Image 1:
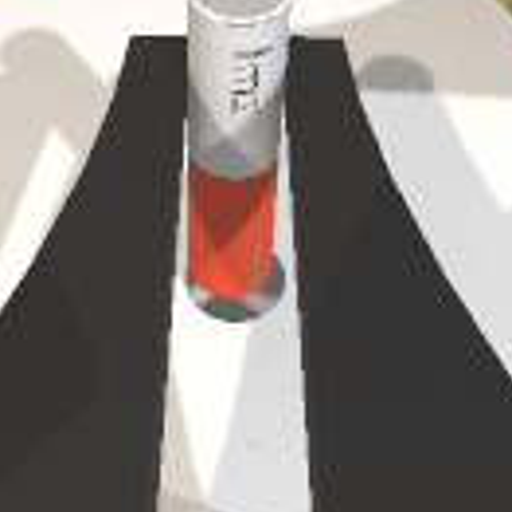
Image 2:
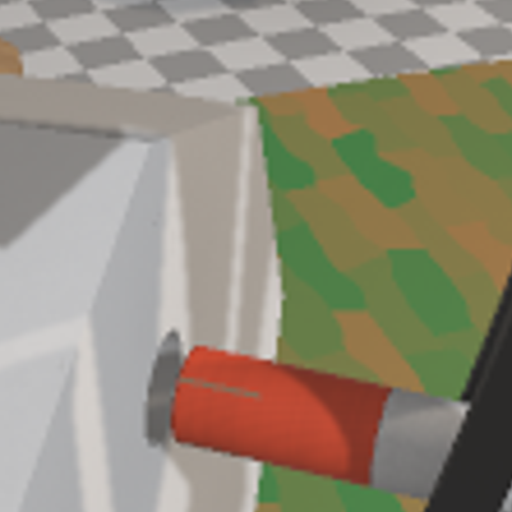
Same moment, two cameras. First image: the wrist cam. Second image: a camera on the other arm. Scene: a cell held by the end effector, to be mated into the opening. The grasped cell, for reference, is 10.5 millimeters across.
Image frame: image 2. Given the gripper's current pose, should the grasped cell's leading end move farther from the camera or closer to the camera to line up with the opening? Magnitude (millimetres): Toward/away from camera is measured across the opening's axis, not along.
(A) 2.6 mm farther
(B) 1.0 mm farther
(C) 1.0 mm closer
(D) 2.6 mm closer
C

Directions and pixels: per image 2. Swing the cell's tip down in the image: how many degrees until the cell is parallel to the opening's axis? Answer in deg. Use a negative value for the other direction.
1
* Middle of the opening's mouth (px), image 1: (235,278)
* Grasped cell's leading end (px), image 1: (229,263)
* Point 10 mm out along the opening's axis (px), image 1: (234,226)
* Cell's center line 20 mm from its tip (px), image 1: (233,151)
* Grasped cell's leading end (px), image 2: (185,393)
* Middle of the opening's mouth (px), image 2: (164,389)
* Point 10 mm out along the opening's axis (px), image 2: (256,406)
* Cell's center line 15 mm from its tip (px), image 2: (323,424)
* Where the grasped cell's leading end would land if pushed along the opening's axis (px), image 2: (166,389)
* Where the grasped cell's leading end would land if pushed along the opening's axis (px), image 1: (229,273)
